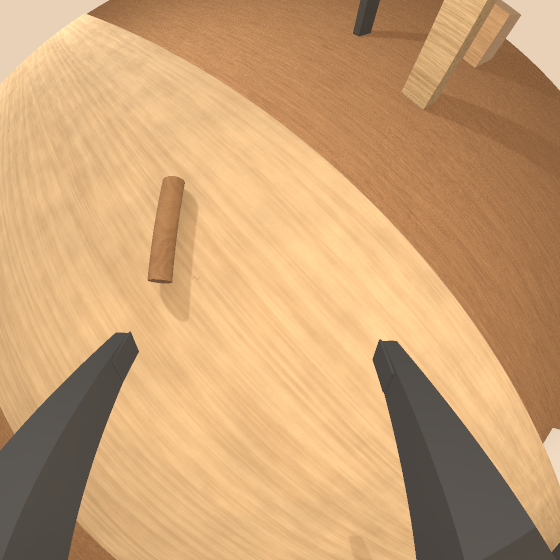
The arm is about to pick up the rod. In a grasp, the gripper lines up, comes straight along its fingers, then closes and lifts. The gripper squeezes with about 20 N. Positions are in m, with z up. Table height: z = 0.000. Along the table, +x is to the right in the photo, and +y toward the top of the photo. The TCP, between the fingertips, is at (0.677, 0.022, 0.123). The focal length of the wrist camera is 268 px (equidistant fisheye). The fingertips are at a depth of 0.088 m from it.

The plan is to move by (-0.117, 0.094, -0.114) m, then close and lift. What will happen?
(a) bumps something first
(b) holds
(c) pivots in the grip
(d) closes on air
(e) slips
b

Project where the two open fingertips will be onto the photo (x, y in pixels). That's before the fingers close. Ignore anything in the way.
(102, 227) and (181, 222)

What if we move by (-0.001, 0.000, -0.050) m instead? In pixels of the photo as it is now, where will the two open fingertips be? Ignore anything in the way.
(179, 337) and (340, 341)

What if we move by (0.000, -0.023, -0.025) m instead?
(163, 388) and (355, 395)
